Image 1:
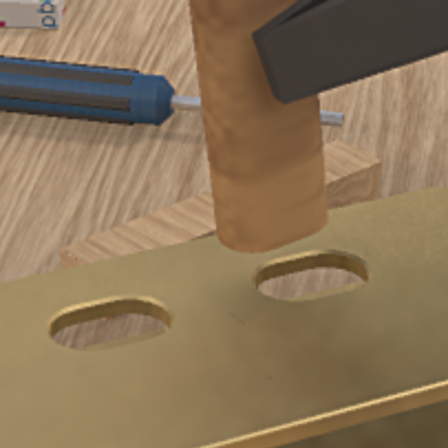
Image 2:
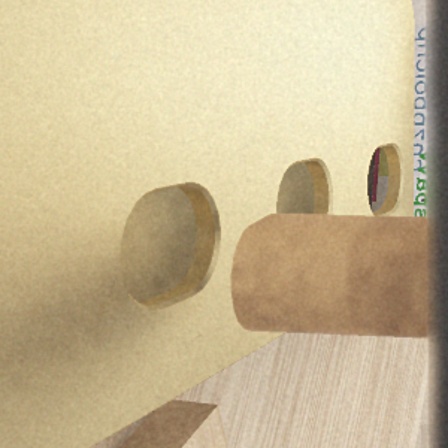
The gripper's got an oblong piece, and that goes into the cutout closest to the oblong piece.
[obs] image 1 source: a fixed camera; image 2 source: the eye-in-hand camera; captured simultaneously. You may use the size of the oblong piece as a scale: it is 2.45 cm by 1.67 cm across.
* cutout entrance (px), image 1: (311, 274)
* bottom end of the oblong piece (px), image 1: (273, 225)
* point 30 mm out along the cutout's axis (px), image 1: (314, 146)
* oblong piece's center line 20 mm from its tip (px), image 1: (264, 140)
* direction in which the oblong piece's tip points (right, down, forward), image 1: [0.03, 0.76, 0.65]
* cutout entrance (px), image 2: (175, 244)
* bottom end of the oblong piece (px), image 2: (262, 270)
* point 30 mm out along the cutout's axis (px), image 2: (356, 256)
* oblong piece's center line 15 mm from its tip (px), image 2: (353, 273)
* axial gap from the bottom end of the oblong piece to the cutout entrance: 11 mm
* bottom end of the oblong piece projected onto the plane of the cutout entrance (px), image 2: (201, 265)
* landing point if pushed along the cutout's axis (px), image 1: (272, 271)

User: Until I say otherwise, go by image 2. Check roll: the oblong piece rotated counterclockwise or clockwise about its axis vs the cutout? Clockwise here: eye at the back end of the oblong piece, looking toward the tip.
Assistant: counterclockwise

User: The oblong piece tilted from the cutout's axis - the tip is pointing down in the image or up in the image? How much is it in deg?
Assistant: 2 degrees down

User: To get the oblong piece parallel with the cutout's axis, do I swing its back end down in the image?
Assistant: yes

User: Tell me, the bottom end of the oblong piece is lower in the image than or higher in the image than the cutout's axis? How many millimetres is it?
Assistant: 3 mm lower

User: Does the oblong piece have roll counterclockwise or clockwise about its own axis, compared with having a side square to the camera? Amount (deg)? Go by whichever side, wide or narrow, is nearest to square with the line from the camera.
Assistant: 16 degrees counterclockwise

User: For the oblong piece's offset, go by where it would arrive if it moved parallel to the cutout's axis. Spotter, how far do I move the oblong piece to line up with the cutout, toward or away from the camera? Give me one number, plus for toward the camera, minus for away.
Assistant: +8 mm

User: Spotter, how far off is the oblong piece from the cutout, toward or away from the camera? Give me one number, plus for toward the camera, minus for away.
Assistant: -8 mm

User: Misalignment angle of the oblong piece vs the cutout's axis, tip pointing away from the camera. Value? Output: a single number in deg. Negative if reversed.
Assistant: -6

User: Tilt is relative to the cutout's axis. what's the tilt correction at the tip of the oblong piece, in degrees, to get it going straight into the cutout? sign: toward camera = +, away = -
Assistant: -6°

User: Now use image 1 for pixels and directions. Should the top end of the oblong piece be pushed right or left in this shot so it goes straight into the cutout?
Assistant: Right.

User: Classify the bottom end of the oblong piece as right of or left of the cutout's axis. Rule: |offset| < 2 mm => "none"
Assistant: left

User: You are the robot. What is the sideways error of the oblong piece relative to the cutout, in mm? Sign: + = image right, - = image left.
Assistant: -8 mm
